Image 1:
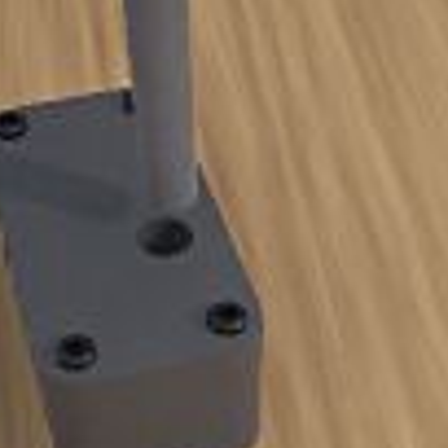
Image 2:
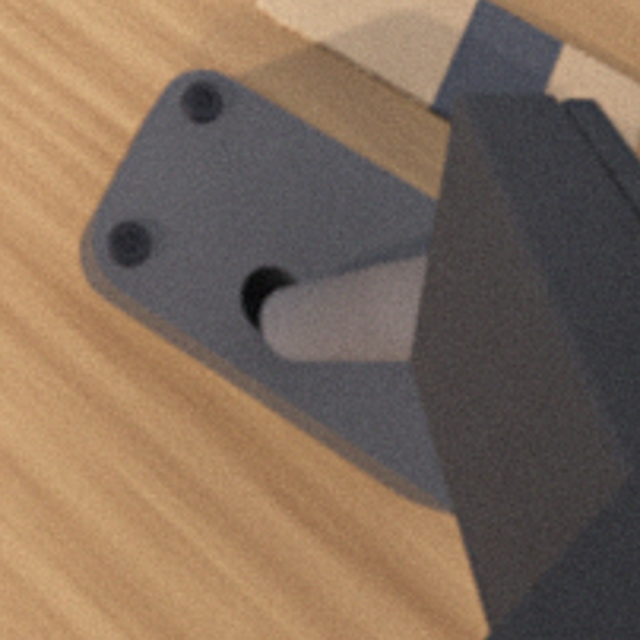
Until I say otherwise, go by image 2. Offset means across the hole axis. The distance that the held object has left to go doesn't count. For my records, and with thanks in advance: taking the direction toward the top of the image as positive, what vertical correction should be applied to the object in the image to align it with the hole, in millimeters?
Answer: +3 mm

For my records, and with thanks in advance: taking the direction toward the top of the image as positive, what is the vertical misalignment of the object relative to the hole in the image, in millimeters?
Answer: -3 mm

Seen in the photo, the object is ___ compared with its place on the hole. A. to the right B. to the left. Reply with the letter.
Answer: A
